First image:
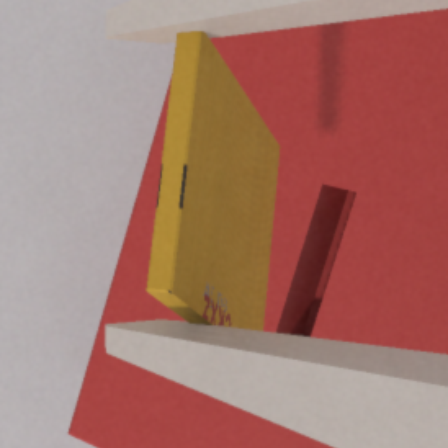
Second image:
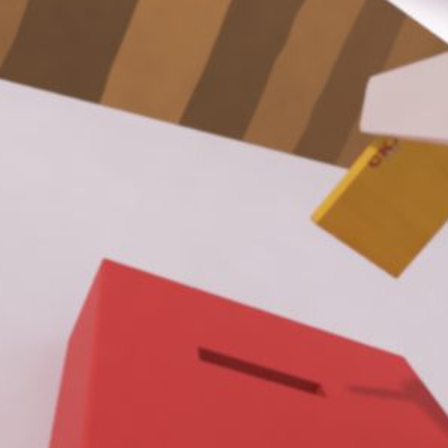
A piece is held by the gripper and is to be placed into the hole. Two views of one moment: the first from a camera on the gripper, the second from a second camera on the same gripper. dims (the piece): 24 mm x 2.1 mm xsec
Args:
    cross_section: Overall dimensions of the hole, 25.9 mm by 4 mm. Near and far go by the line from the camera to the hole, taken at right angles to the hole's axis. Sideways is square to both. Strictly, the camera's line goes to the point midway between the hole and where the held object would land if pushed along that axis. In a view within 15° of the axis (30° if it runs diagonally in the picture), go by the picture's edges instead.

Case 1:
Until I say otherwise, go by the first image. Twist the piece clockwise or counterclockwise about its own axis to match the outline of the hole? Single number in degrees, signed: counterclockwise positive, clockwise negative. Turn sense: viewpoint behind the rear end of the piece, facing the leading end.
-14.9
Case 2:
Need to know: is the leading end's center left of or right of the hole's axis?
right
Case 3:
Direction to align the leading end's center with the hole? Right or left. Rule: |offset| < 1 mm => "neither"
left
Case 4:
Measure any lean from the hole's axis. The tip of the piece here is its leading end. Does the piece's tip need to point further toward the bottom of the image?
No
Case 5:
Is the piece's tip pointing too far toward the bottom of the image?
Yes
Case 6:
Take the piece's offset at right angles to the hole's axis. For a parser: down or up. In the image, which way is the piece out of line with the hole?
up
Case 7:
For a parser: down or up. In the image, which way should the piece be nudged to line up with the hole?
down
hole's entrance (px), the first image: [308, 284]
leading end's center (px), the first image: [260, 251]
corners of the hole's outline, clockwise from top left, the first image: [322, 183], [356, 192], [295, 385], [262, 373]
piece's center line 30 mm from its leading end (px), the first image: [180, 163]
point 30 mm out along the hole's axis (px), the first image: [227, 287]
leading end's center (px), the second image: [354, 250]
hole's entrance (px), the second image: [262, 372]
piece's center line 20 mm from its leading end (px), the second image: [431, 161]
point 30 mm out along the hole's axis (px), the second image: [333, 228]
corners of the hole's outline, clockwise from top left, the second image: [197, 346], [320, 383], [327, 398], [199, 360]
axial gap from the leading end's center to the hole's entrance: 28 mm
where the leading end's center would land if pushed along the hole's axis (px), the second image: [287, 384]
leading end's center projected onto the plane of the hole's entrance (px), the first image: [332, 254]
